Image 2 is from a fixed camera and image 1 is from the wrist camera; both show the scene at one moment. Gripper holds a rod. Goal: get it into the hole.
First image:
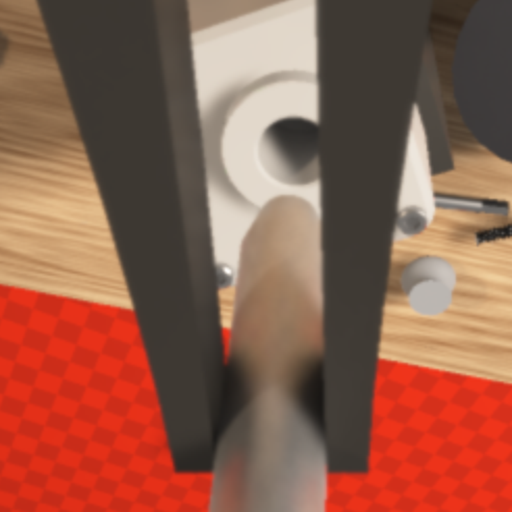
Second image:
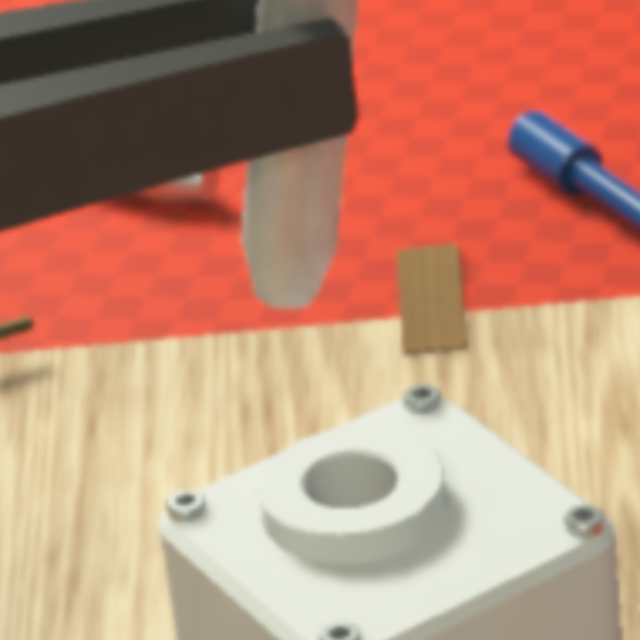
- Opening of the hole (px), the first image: (294, 153)
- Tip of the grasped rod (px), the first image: (288, 216)
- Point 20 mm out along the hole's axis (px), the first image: (290, 203)
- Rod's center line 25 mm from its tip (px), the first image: (280, 325)
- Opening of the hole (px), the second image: (351, 478)
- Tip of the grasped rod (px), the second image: (285, 293)
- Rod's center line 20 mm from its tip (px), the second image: (294, 179)
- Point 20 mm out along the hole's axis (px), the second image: (339, 374)
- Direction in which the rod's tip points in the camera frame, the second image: [-0.09, 0.90, 0.44]
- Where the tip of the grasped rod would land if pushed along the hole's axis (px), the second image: (308, 485)
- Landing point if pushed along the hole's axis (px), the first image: (298, 122)

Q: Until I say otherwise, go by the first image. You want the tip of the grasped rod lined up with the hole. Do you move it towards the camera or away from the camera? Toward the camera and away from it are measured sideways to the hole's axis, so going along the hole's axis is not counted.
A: Away

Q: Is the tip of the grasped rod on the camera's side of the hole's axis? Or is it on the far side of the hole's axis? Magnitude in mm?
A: 6.8 mm to the camera's side

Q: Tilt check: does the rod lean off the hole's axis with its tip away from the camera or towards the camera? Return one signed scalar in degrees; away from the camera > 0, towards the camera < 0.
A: -10.1

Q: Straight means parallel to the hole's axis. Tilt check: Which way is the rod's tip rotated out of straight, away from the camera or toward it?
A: The tip is rotated 10.1° toward the camera.
